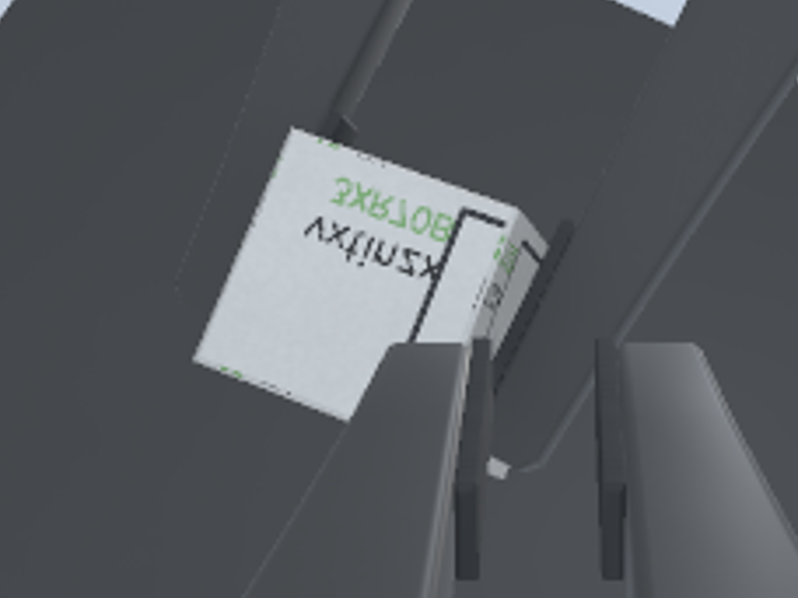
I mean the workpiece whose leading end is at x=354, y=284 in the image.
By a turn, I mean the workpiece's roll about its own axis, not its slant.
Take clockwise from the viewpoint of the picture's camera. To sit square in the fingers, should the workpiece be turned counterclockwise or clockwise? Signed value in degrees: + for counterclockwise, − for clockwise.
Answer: -5

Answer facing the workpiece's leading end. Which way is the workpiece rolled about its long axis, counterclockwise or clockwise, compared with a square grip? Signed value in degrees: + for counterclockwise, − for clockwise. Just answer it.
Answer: +5
